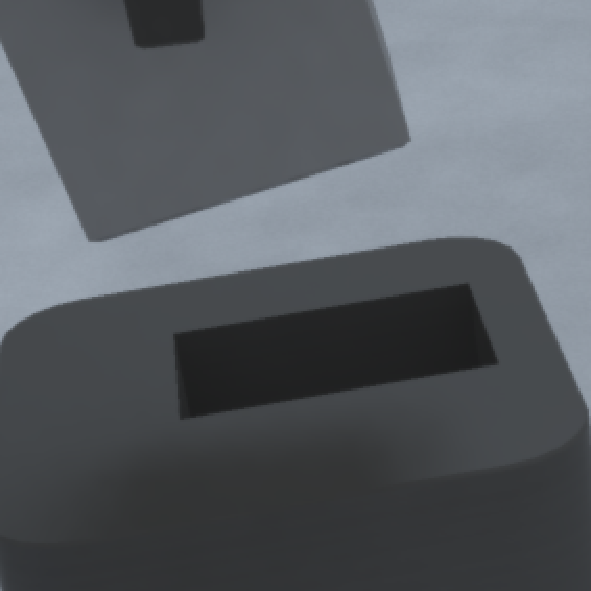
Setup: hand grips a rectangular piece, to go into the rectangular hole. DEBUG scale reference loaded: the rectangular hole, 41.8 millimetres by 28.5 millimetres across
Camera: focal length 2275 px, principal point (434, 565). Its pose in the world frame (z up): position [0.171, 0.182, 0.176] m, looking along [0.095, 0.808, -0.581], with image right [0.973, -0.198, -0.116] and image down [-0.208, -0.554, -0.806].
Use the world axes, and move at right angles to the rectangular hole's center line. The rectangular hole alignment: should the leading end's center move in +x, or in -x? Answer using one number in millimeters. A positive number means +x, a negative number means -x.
+7.4
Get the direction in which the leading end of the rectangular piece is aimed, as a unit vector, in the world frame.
[0.17, 0.05, -0.98]
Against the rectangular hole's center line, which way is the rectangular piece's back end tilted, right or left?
left
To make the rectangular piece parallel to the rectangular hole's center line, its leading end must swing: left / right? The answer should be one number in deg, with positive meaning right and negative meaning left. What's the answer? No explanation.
-9
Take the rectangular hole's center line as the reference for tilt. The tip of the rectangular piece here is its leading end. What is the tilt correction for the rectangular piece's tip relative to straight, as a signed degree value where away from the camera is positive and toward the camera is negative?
-10°
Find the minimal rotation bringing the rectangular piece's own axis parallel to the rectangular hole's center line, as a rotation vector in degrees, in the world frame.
[-9, 10, -1]
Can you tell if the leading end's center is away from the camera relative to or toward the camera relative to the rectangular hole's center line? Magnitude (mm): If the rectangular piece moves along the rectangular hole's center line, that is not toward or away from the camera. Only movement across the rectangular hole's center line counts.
toward, 15.8 mm
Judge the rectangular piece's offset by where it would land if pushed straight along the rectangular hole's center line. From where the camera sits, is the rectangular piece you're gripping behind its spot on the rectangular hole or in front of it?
In front
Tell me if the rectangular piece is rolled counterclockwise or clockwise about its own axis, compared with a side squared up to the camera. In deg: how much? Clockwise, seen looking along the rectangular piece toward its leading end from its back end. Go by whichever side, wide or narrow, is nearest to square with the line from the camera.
clockwise, 6 degrees
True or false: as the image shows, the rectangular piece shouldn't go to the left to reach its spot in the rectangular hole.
True
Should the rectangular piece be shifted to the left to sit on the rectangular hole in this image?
No
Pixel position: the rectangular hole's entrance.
(330, 348)
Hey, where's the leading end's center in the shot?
(244, 146)
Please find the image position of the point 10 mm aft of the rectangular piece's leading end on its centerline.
(217, 74)
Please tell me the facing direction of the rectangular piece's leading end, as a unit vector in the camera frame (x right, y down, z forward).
[0.27, 0.73, 0.63]
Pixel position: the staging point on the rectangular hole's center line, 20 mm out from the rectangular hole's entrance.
(306, 208)
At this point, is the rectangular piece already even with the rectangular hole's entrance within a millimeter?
no
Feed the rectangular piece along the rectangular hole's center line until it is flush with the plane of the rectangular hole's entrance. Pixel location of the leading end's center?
(291, 405)
